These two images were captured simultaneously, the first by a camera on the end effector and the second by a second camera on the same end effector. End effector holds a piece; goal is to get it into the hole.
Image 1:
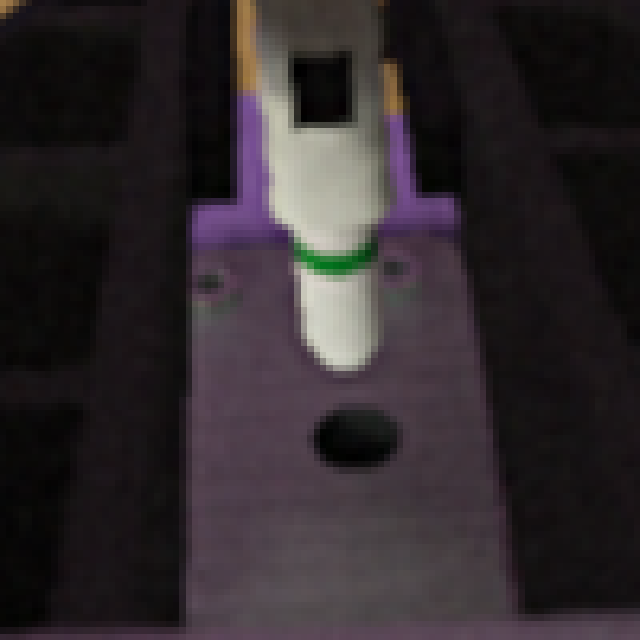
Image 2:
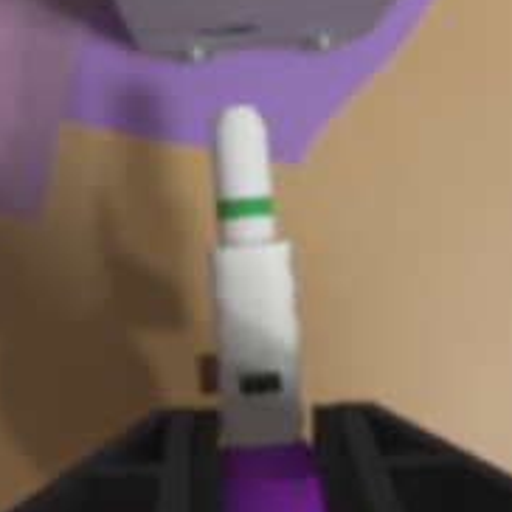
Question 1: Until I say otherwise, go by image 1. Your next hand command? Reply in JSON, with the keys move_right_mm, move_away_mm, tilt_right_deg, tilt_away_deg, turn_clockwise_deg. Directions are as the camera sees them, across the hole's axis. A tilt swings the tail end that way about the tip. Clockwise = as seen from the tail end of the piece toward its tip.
{"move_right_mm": 0.1, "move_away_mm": -0.1, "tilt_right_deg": 0, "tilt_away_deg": 0, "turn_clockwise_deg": 0}

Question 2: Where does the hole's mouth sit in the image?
[356, 437]

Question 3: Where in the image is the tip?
[346, 350]

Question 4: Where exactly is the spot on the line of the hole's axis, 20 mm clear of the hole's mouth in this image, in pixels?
[334, 194]

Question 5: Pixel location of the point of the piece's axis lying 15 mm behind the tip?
[330, 163]

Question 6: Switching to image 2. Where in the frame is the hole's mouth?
[226, 31]

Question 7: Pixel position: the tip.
[234, 109]

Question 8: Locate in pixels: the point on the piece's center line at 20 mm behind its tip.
[254, 323]

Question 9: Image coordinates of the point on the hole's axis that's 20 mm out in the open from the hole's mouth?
[246, 245]

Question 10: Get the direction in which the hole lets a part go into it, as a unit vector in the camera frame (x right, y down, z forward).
[-0.09, -1.00, 0.02]

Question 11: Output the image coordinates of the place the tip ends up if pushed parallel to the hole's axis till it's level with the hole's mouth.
[227, 31]

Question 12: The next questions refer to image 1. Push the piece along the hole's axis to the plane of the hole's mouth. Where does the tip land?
[354, 436]
